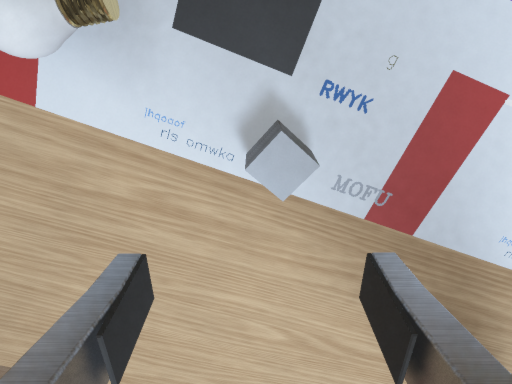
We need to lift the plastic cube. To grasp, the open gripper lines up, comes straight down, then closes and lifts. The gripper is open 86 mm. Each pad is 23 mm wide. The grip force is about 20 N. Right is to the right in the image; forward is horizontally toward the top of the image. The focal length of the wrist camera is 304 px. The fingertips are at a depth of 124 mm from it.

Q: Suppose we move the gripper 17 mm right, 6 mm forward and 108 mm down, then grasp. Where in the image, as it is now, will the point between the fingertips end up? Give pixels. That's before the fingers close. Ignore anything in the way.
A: [279, 168]

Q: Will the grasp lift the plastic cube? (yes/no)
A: yes
